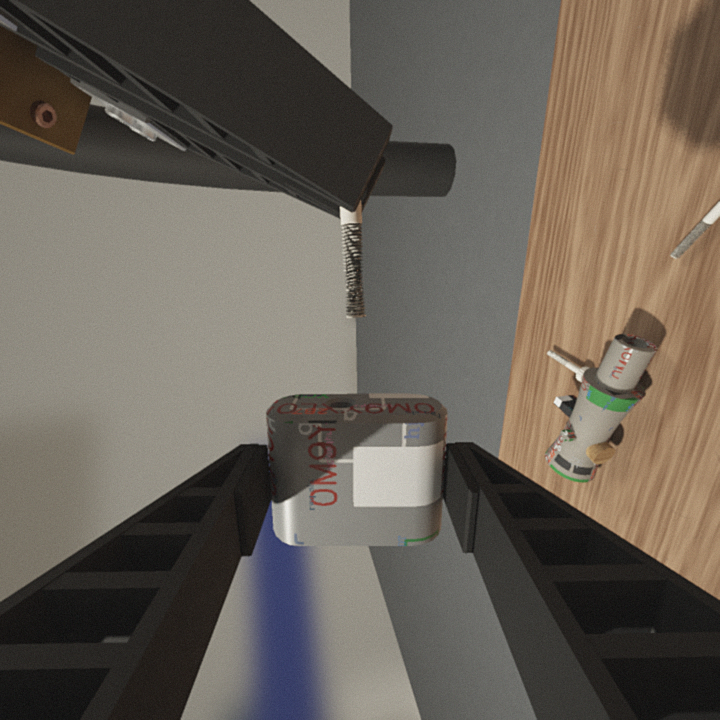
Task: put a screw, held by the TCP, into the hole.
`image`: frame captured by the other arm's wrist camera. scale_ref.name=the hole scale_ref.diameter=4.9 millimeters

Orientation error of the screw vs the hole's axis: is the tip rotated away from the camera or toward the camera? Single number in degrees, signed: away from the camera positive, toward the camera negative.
0
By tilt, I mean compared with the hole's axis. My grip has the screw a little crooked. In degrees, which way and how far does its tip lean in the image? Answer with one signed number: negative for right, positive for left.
-2°
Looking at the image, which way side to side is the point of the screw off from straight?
Right
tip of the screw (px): (356, 316)
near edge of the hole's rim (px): (340, 406)
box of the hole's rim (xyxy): [328, 398, 352, 406]
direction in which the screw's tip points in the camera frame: [0.05, 0.97, 0.22]
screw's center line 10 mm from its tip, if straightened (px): (355, 264)
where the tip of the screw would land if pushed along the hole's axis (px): (356, 401)
